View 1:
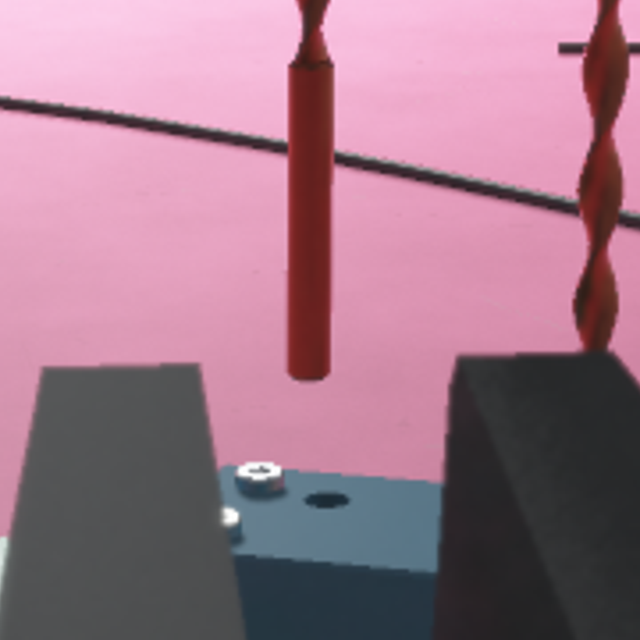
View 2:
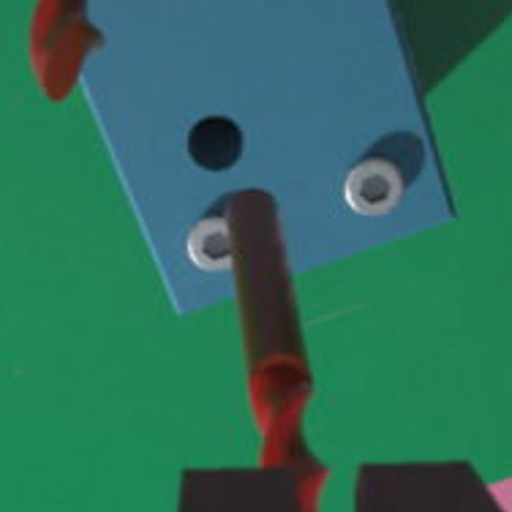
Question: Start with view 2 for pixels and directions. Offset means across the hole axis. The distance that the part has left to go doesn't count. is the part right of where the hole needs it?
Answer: yes
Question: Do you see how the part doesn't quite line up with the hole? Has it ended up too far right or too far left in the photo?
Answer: It's ended up too far right.
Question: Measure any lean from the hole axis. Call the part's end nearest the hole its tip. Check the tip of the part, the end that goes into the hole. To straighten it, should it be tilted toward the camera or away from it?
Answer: Toward the camera
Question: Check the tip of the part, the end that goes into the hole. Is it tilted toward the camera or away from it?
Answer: Away from it
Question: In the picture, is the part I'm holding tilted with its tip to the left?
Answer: Yes
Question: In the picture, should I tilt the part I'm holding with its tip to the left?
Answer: No
